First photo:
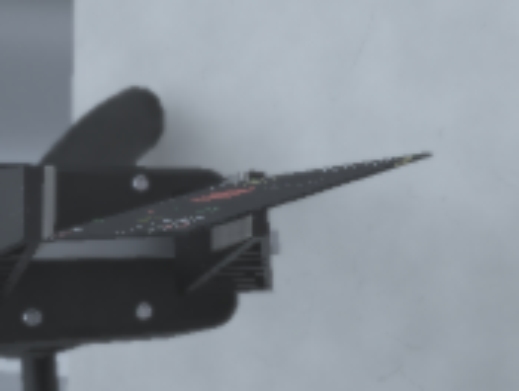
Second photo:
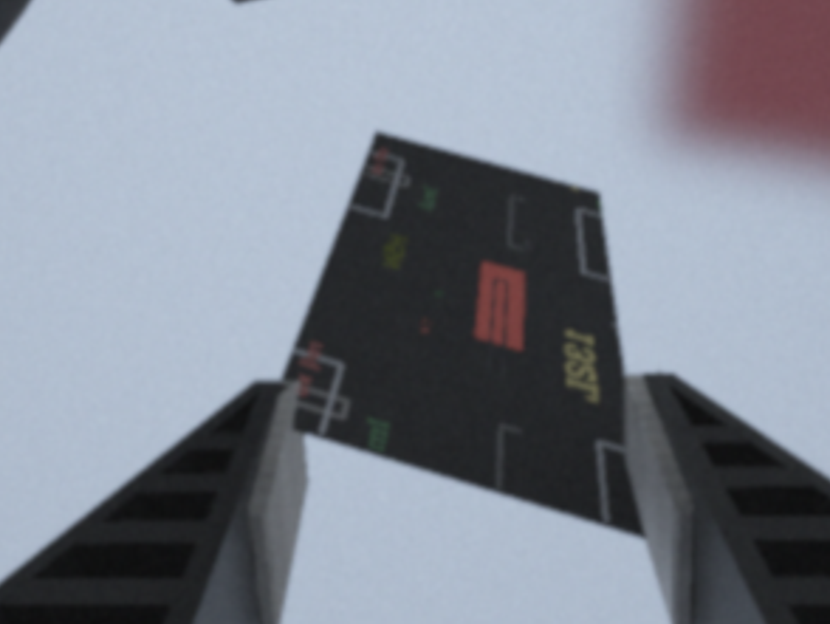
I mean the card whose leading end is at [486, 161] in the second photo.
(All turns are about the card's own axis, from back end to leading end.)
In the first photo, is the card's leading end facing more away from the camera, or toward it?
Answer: toward
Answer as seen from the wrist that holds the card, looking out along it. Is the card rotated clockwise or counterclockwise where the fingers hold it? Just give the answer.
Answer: clockwise
